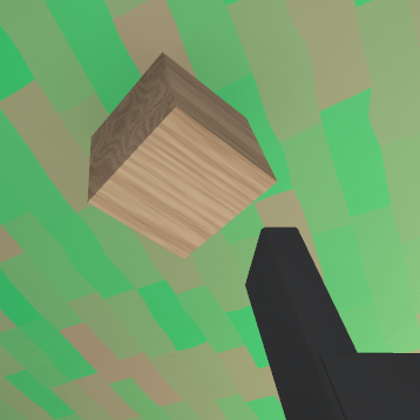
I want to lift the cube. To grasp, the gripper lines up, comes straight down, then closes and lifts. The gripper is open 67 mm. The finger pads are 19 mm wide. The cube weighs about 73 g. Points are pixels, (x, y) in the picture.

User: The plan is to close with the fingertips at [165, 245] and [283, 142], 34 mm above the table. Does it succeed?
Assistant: Yes
